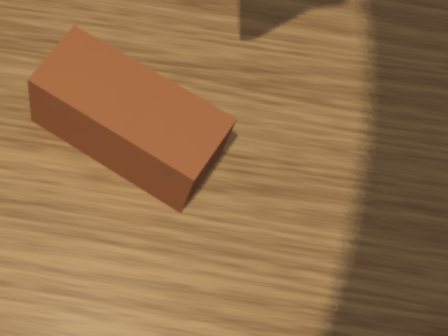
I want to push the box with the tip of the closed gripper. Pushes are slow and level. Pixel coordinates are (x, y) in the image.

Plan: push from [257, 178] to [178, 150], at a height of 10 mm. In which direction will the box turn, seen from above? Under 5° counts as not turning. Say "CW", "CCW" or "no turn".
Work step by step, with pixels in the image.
In the image, it goes mostly left.
The center of mass is at [127, 119]. Projected to the push's height, it's at [125, 131].
The push's line passes through the center of mass.
Pushing left, through the center of mass, slides it with almost no turn.
Answer: no turn
